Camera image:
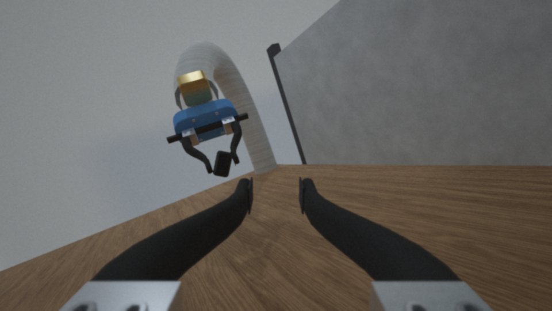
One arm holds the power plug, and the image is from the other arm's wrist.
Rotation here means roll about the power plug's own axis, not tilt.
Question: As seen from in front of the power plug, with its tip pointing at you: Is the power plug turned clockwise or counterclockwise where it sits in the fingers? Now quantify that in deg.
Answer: Clockwise, 31 degrees

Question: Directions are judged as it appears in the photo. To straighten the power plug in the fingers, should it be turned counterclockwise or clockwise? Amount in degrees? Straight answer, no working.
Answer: Counterclockwise, 31 degrees

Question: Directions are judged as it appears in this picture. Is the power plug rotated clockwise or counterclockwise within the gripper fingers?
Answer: Clockwise

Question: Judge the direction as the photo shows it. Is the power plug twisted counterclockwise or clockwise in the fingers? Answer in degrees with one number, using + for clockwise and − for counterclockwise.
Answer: 31
